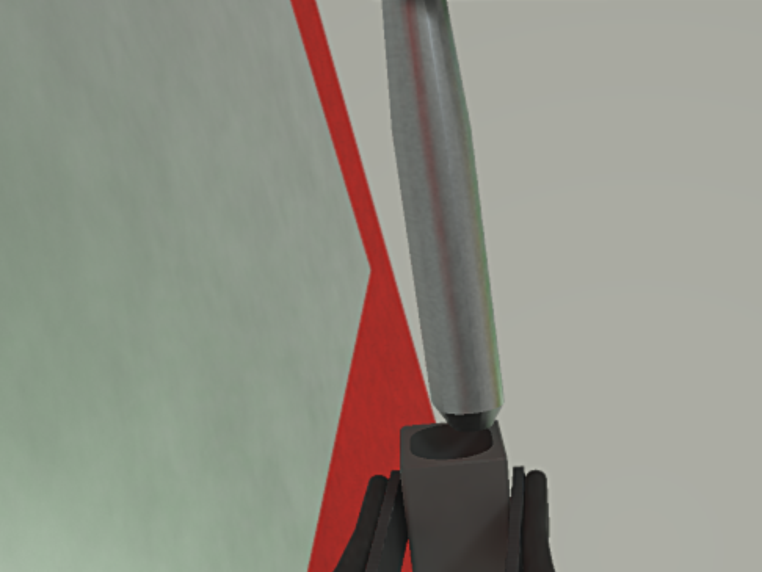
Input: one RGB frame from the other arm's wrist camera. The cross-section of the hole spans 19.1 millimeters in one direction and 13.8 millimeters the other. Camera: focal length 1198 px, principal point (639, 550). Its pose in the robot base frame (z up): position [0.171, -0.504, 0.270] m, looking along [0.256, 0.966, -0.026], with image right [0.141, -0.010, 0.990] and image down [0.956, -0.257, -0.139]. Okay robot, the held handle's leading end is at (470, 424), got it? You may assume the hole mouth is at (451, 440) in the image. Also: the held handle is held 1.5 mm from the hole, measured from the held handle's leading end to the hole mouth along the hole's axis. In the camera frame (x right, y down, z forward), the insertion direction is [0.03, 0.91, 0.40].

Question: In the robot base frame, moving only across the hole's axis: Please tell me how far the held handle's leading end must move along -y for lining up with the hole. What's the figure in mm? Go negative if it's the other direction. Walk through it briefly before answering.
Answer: Move right ≈ -3.5 mm, along [0.08, 0.15, 0.99]
Move to the far side ≈ -3.8 mm, along [-0.17, 0.98, -0.13]
y: -3.5 × 0.15 + -3.8 × 0.98 = -4.2 mm
=> 4.2
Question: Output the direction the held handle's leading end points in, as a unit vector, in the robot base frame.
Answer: [0.99, 0.13, -0.06]
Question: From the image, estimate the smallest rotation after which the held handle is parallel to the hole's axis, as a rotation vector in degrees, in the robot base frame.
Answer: [0, 2, 1]
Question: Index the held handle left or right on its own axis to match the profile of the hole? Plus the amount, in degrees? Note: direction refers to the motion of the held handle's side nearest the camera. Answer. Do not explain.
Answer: left, 13°
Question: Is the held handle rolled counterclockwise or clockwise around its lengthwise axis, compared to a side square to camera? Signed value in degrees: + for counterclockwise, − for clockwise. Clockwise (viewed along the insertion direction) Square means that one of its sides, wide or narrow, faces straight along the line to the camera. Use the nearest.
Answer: 14
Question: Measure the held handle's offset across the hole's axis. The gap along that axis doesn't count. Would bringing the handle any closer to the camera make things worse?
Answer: No
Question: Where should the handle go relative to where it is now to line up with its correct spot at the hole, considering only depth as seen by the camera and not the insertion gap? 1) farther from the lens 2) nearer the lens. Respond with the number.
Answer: 2
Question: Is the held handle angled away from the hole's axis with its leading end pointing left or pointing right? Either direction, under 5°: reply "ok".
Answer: ok
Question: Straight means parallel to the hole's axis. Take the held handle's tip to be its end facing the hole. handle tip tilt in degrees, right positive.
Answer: 2
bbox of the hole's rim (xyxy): [409, 423, 493, 459]
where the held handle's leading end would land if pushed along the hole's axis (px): (471, 432)
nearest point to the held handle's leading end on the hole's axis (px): (450, 432)
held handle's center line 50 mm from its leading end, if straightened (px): (441, 114)
